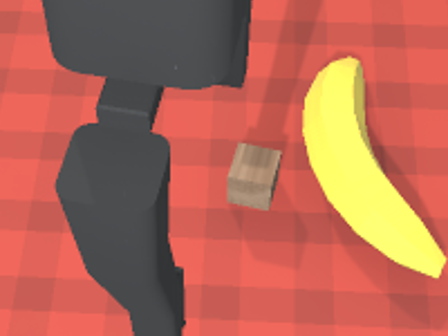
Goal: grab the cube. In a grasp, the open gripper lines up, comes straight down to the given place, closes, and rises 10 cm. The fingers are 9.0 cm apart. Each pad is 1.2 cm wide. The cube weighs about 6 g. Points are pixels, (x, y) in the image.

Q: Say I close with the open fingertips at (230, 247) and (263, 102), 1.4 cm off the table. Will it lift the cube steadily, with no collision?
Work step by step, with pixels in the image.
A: Way in: clear.
The fingers overlap it by 0.8 cm from their tips.
Width at the pads: 2.1 cm
Once gripped, the pads press on it head-on.
Weight: about 6 g
Center of mass: (253, 176), 0.3 cm horizontally from the middle of where it's gripped
The pads can hold that.
Answer: Yes
